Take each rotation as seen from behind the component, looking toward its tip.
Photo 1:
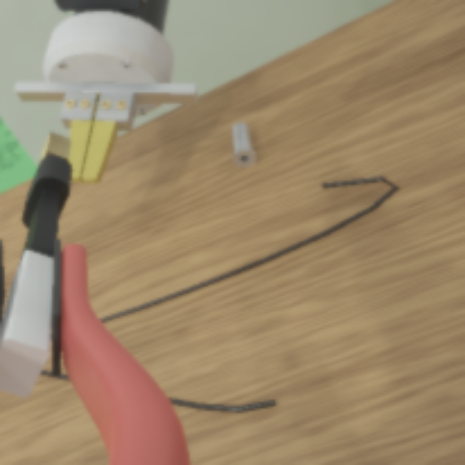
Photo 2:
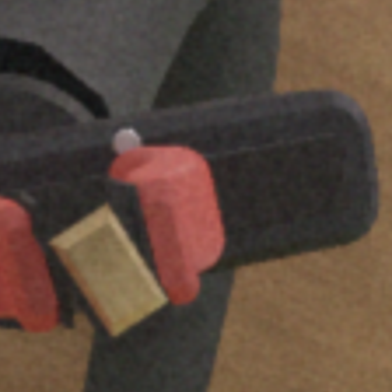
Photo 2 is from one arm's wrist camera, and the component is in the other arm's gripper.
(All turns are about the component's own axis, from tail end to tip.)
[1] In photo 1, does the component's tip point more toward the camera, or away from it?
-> Away

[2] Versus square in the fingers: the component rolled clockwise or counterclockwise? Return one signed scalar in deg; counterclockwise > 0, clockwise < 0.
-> -20
